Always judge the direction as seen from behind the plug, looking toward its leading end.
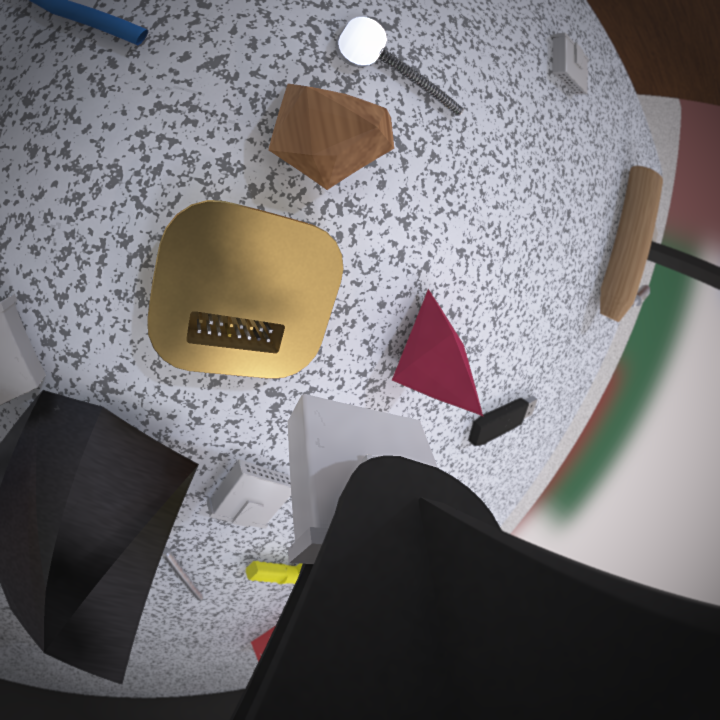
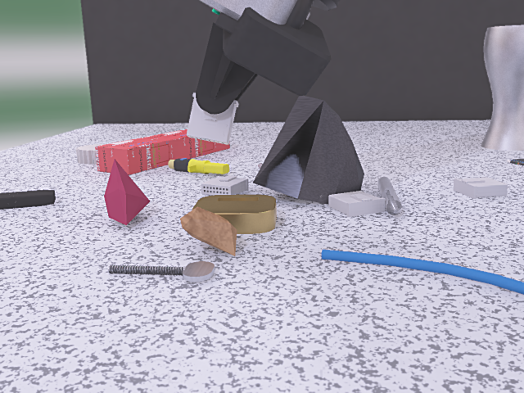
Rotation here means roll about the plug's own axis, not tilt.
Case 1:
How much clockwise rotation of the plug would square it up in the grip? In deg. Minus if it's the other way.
-1
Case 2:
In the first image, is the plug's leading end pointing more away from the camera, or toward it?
Away
